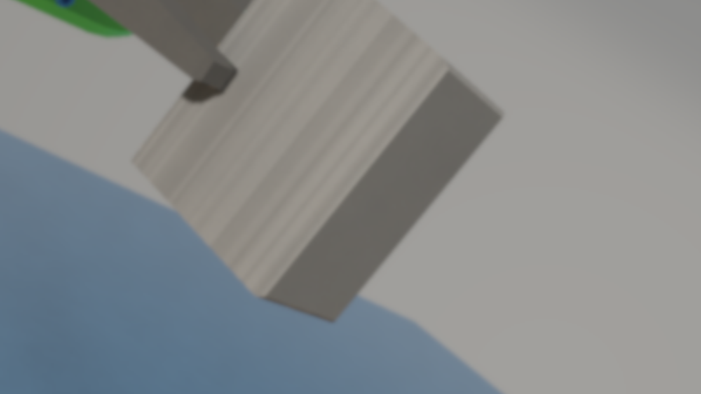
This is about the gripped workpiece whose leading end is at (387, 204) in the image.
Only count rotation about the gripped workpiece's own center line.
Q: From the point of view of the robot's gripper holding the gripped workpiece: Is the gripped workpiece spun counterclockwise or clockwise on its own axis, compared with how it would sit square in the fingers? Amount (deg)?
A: Counterclockwise, 5°
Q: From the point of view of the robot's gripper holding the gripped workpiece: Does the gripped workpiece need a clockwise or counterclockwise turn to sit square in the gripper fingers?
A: Clockwise
